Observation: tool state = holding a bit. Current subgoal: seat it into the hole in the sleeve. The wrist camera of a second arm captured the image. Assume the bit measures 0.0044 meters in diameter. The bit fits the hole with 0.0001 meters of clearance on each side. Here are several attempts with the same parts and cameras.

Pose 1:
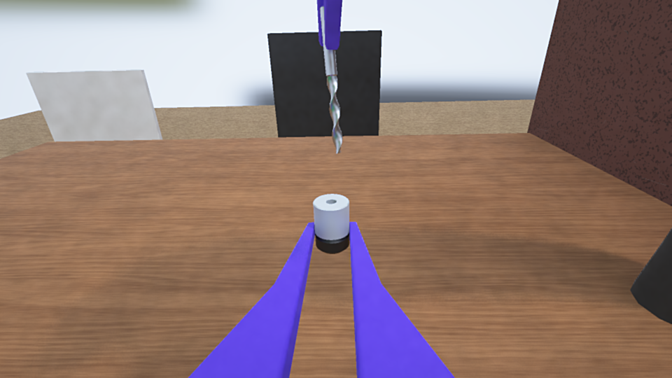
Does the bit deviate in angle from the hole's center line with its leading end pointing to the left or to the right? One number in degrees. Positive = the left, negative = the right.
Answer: -3.6
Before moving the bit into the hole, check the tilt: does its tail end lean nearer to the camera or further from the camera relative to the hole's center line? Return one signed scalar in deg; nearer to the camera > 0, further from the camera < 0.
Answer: -10.2
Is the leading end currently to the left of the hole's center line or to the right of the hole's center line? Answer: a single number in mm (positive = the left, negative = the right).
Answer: -3.9
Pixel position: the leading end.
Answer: (338, 152)

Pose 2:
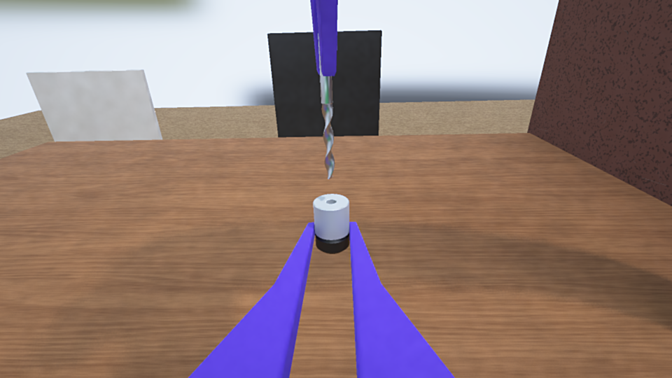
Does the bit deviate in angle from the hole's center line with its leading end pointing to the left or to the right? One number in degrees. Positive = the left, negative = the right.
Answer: -0.3
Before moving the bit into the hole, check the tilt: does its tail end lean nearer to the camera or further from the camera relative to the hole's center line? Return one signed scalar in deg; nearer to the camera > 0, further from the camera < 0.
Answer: 0.0
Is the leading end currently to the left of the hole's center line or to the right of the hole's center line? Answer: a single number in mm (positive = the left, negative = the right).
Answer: 0.0
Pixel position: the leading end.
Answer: (330, 177)

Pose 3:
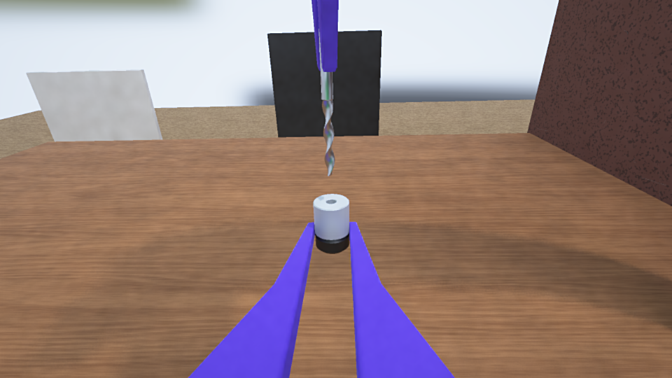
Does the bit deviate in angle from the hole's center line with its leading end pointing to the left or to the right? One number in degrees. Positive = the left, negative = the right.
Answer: 0.0
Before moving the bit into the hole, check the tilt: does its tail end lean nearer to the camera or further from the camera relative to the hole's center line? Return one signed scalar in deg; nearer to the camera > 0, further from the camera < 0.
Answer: 0.0
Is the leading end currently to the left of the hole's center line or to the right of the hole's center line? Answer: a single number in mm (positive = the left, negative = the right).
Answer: 0.0
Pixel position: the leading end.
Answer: (330, 174)

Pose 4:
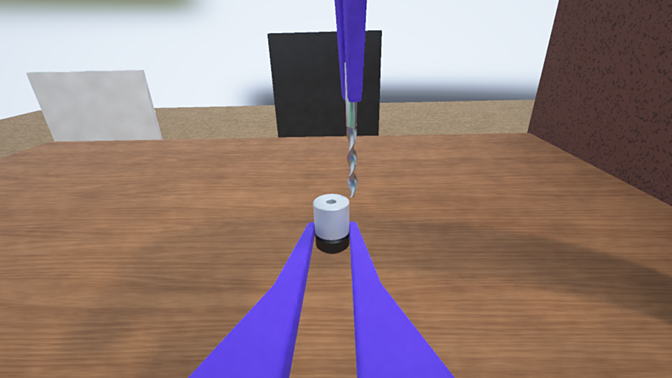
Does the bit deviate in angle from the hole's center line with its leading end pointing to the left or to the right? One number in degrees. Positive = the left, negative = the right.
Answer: -0.6
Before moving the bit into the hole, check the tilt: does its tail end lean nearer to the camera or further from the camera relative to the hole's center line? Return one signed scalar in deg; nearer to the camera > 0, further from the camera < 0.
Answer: -2.1
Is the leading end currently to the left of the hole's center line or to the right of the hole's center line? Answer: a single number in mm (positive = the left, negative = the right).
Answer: -9.7
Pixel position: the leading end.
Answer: (352, 195)

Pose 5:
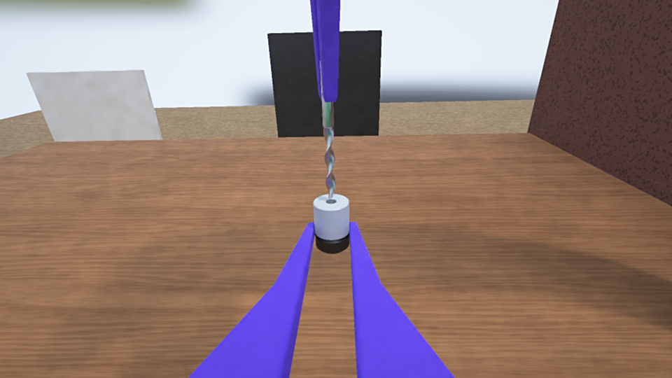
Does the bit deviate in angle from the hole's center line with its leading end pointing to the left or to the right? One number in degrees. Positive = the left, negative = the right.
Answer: 0.0
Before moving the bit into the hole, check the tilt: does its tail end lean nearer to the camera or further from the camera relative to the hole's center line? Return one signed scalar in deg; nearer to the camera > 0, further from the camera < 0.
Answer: -0.1
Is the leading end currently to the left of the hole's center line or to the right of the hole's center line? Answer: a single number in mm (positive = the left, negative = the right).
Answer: 0.0
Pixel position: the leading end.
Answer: (330, 196)

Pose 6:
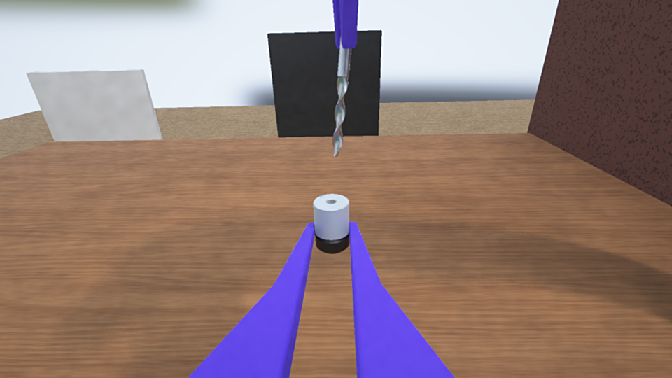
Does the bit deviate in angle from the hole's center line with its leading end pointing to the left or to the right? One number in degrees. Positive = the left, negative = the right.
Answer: 6.5
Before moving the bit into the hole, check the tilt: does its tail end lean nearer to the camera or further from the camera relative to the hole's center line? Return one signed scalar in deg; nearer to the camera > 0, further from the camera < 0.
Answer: -6.7
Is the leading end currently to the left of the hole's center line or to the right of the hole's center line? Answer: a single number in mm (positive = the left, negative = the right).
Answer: -2.9
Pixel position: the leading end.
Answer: (336, 155)

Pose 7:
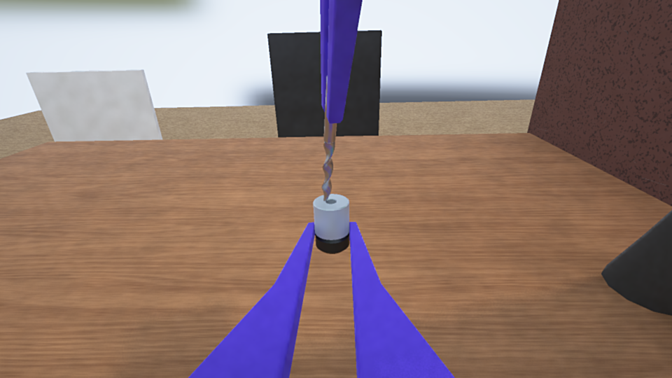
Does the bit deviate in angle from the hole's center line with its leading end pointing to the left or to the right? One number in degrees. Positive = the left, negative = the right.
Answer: 4.4
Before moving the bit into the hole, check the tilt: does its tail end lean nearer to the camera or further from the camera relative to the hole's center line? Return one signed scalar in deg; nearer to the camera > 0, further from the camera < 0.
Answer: 20.0
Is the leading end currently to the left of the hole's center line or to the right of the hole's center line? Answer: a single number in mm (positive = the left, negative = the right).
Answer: 2.3
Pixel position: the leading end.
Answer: (325, 198)

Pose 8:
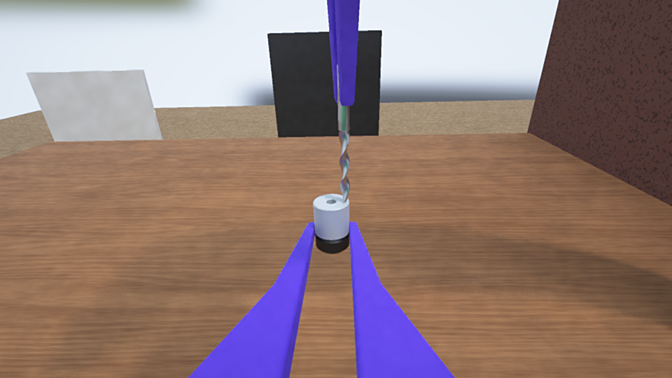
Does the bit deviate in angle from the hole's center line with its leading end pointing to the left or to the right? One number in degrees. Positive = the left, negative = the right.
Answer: 0.0
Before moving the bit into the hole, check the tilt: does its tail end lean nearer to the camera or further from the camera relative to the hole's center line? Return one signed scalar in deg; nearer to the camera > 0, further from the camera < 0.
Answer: 0.0
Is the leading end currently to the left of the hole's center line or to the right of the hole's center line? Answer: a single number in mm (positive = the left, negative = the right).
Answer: -6.2
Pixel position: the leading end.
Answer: (345, 199)
